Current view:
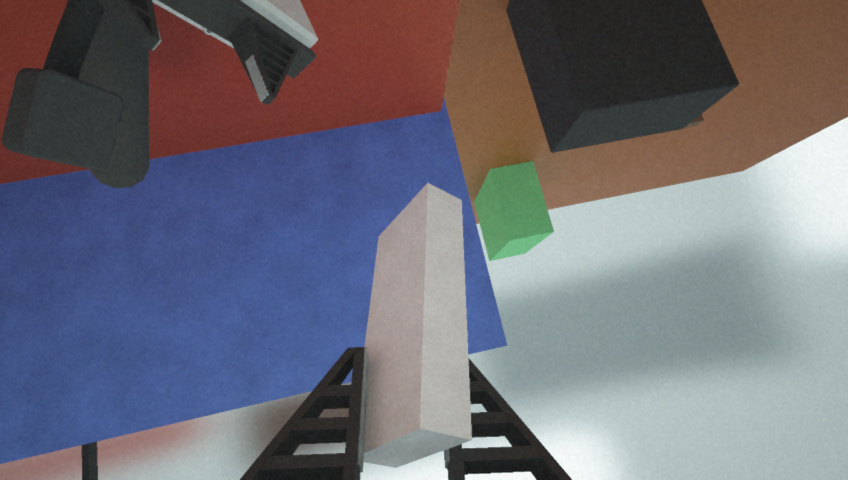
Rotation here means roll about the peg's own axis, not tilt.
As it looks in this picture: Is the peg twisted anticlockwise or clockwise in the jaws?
clockwise

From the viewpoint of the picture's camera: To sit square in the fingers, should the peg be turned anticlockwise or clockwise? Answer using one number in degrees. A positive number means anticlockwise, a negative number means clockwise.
32

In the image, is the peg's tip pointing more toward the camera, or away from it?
away

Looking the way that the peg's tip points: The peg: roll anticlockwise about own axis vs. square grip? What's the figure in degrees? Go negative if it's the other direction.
-32

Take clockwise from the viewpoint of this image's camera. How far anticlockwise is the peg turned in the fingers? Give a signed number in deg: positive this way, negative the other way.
-32
